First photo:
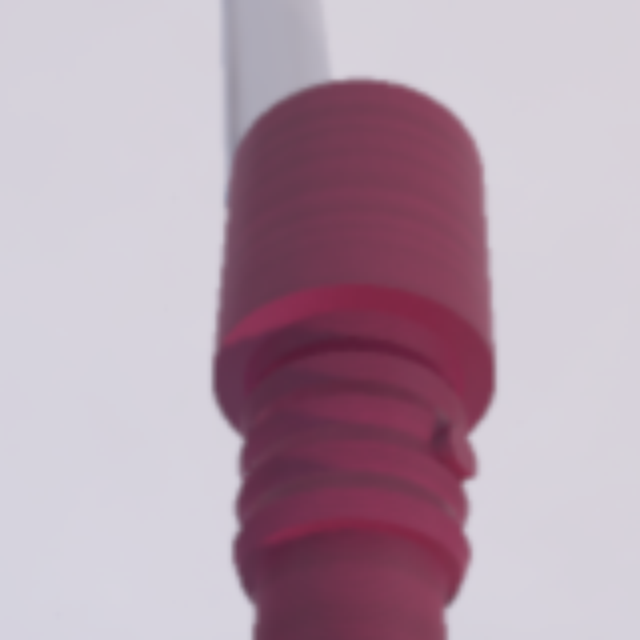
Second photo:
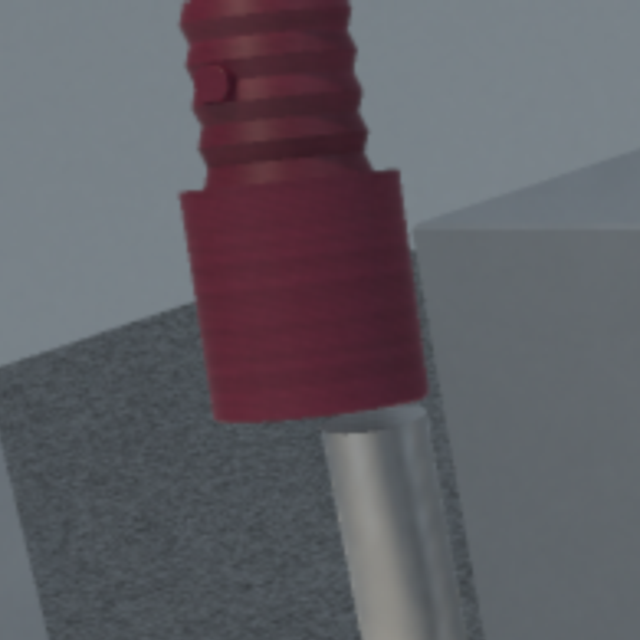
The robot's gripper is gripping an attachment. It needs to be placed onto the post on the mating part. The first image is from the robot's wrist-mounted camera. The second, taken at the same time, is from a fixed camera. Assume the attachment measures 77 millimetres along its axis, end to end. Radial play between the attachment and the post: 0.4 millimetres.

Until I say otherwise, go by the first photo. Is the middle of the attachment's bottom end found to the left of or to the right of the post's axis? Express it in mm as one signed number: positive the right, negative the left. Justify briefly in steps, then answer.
Leading end at (355, 187), post at (285, 200)
Gap along the axis ≈ 3.0 mm
Pushed straight on, it lands at (353, 167)
Its miss has a component of 70.5 px to the right
Scale that way ≈ 11.16 px/mm
Offset = 70.5 / 11.16 = 6.3 mm
=> 6.3

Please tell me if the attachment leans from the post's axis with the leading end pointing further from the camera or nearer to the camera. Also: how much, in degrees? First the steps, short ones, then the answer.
If it were straight, the attachment would be seen about 34° from end-on
It's seen about 40° from end-on
Its rear end leans 40 - 34 = 6° further from the camera, so its leading end points nearer to the camera
=> 6 deg nearer

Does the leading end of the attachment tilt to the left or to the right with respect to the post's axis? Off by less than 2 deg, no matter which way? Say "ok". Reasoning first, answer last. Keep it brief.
Leading end at (355, 187)
30 mm back along its center line: (351, 461)
If it were straight, that would be at (388, 428)
The difference has a component of 39.0 px to the left
At about 13.6 px/mm, that's 39.0 / 13.6 = 2.9 mm
Its rear end leans asin(2.9 / 30) = 6° that way, so its leading end points to the right
=> right

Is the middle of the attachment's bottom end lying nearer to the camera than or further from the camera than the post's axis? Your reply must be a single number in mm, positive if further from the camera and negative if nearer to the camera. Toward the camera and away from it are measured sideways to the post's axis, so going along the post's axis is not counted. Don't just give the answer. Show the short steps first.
The first photo: leading end at (355, 187), post at (285, 200)
The second photo: leading end at (322, 408), post at (373, 419)
Let g be the gap along the axis, d the offset away from the first photo's camera, and s the offset to the right in the first photo
s ≈ 6.3 mm
In the first photo it looks -0.6 mm out along the axis: 0.56 g + 0.83 d - 0.04 s = -0.6
In the second photo it looks 1.9 mm out along the axis: 0.98 g + 0.21 d - 0.08 s = 1.9
Solving: g = 3.0 mm, d = -2.4 mm
=> -2.4
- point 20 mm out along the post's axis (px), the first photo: (296, 346)
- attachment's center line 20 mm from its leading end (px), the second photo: (293, 209)
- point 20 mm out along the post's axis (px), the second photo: (337, 228)
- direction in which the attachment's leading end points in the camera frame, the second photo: [0.10, 0.96, 0.26]
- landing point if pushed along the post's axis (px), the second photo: (327, 437)

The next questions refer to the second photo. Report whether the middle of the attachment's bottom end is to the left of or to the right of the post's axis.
left

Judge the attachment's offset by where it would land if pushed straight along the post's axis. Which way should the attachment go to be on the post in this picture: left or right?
right

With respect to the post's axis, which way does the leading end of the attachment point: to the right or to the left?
left

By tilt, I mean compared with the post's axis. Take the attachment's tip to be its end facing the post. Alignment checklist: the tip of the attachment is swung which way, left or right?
left
